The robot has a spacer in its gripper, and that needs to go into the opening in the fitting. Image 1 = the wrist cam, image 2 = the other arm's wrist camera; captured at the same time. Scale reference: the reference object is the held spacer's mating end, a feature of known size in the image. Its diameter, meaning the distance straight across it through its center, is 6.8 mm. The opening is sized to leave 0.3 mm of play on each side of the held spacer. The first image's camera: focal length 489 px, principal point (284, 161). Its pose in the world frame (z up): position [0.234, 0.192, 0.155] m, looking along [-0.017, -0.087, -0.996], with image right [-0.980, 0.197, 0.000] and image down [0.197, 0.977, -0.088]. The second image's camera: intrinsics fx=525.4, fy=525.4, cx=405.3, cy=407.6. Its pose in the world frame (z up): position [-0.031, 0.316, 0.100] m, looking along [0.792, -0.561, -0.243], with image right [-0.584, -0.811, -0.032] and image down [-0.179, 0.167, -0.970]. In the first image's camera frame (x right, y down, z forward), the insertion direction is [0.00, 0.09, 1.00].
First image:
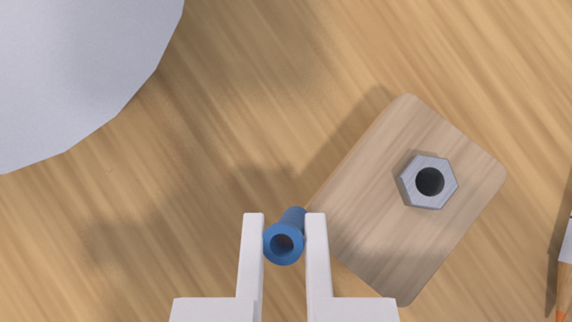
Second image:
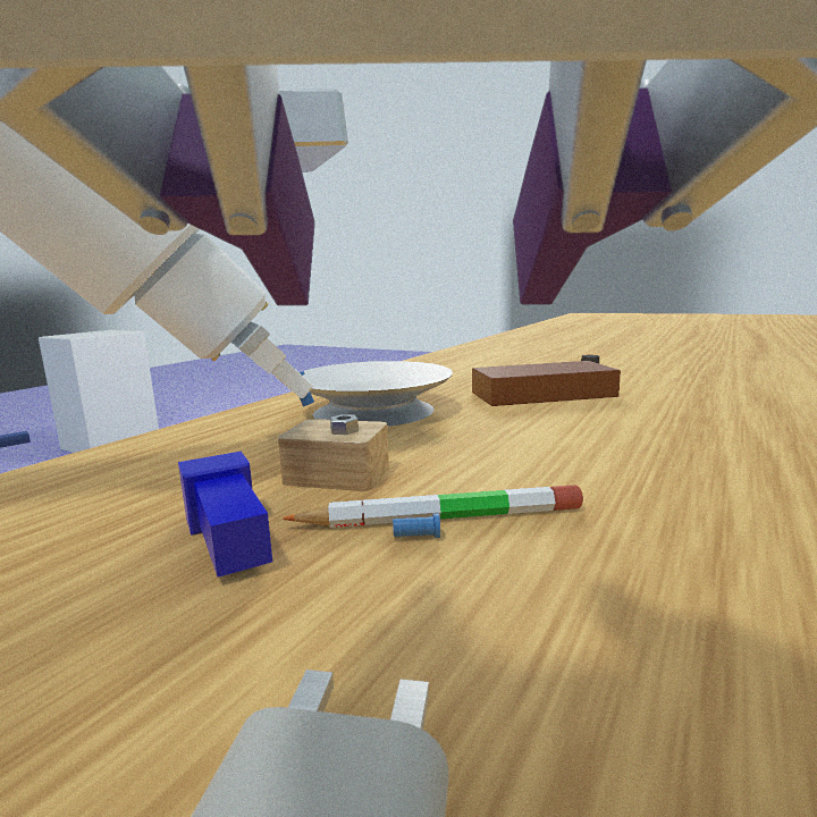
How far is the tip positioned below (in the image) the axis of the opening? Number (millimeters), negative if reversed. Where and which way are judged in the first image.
9.3
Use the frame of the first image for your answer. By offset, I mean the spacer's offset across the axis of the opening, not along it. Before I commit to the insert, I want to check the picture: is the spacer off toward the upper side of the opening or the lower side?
It's off toward the lower side in the picture.
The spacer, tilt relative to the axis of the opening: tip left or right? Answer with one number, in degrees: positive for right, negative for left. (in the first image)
11
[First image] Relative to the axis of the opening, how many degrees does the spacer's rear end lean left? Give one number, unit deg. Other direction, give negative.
11
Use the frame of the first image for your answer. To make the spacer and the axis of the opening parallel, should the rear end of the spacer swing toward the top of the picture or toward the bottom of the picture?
Up
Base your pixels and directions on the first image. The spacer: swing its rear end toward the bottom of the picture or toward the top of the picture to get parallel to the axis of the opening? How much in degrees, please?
Up, 16 degrees
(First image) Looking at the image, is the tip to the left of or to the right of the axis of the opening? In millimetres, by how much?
Left, 33.7 mm
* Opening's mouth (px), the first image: (429, 181)
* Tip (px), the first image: (296, 219)
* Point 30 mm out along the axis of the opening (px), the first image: (476, 174)
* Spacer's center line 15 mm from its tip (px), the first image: (284, 240)
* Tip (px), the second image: (308, 404)
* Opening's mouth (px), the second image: (343, 417)
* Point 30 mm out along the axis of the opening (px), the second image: (340, 358)
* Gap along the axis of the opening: 1.3 mm
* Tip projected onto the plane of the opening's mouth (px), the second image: (308, 406)
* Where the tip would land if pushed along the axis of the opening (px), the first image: (296, 219)
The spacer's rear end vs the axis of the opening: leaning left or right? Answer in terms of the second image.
Left
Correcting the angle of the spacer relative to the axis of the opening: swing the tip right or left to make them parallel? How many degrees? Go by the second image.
Left, 19 degrees
